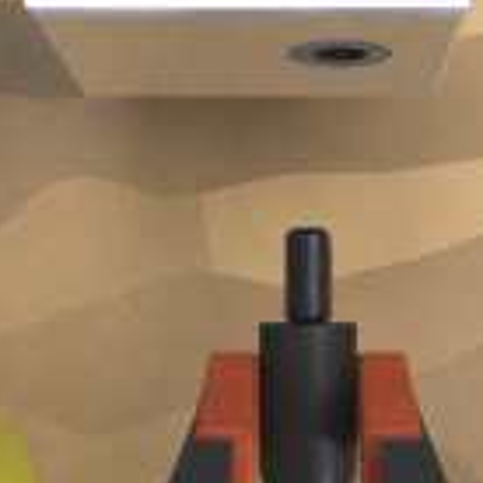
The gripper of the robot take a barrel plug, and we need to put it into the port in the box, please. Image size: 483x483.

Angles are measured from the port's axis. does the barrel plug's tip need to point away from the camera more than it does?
yes
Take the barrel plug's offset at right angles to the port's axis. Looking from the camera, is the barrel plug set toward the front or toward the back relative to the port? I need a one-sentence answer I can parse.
It is set toward the back.
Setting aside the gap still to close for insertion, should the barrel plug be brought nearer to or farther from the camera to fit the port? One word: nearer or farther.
nearer
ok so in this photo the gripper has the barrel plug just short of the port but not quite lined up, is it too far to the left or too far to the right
too far to the left
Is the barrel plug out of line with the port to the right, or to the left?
left
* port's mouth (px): [340, 54]
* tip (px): [308, 228]
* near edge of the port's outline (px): [340, 46]
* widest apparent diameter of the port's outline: 54 px
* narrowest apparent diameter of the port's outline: 14 px
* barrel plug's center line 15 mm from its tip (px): [308, 358]
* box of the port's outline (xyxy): [312, 47, 367, 60]
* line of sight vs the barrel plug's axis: 89°
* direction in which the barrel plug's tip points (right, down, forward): [0.00, -0.99, 0.11]
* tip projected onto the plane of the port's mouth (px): [308, 70]
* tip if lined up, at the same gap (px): [340, 218]
